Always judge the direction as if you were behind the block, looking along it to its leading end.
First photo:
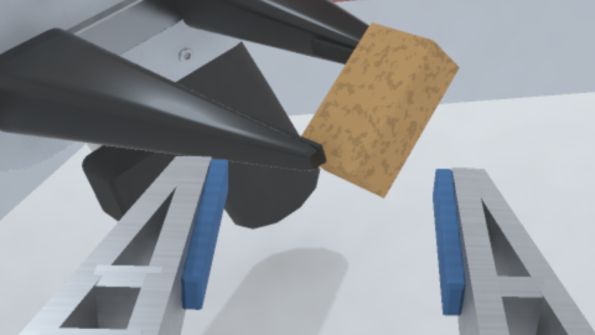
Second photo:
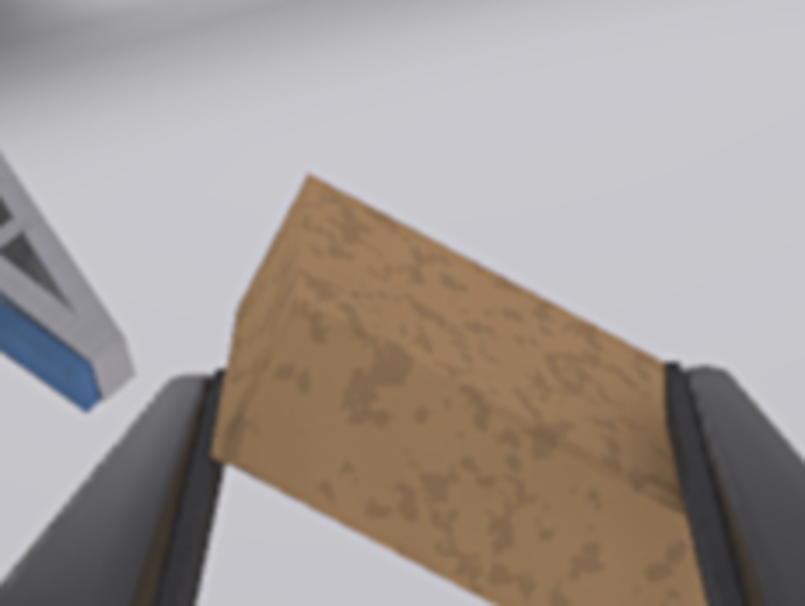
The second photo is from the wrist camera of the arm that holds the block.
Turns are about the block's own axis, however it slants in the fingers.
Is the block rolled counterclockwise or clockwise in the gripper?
clockwise
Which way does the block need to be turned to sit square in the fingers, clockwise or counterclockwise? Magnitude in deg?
30 degrees counterclockwise
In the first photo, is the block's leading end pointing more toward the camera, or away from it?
toward
